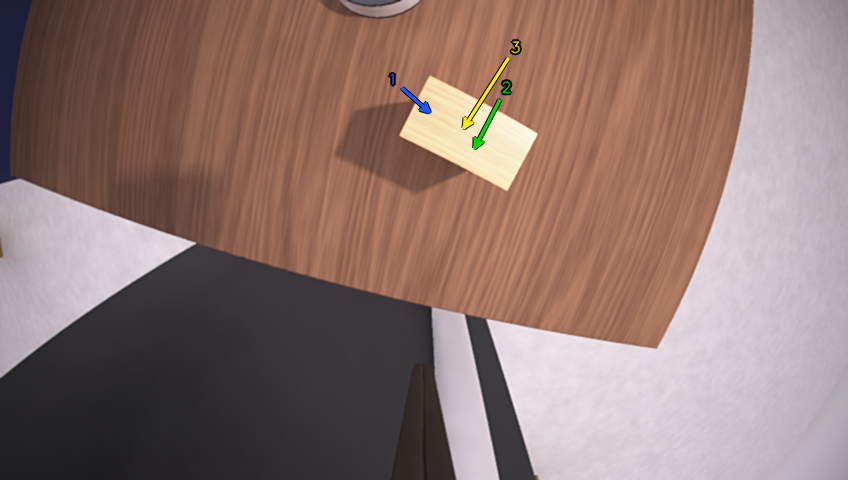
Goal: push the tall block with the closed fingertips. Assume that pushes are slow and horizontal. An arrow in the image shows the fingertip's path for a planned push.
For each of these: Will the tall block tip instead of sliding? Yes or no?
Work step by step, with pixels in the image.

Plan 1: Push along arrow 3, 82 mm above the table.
Center of mass: (458, 133)
Path: (507, 58) to (464, 127)
The push is 82 mm up, and the edge of the base is 17 mm past the center of mass.
Tipping takes table friction over about 0.2, and most tables have more.
Answer: Yes
